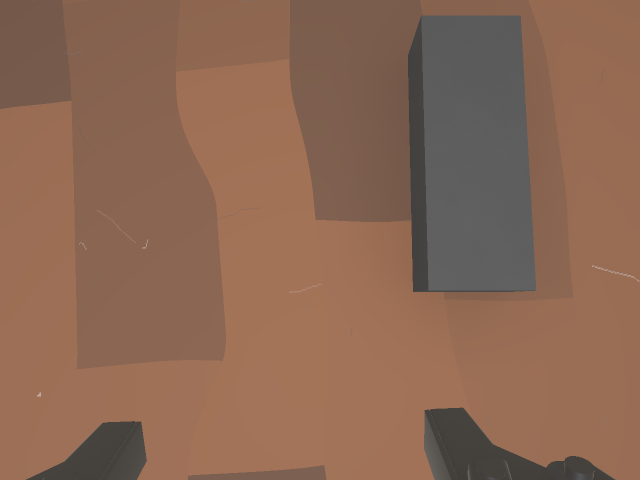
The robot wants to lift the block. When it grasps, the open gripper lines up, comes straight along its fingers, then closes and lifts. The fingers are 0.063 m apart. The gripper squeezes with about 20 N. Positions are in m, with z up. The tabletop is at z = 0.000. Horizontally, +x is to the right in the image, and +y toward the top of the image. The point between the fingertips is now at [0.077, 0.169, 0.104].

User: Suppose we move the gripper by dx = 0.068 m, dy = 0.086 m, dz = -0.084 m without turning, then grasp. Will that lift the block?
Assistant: Yes

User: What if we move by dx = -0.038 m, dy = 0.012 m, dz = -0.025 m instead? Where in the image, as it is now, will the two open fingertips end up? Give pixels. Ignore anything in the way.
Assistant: [47, 369] and [269, 360]

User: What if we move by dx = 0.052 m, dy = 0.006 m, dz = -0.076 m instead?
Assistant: [352, 365] and [514, 359]

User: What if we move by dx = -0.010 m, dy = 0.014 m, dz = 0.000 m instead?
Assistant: [103, 374] and [377, 363]

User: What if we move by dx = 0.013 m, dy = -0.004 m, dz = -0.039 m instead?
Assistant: [233, 417] and [439, 408]
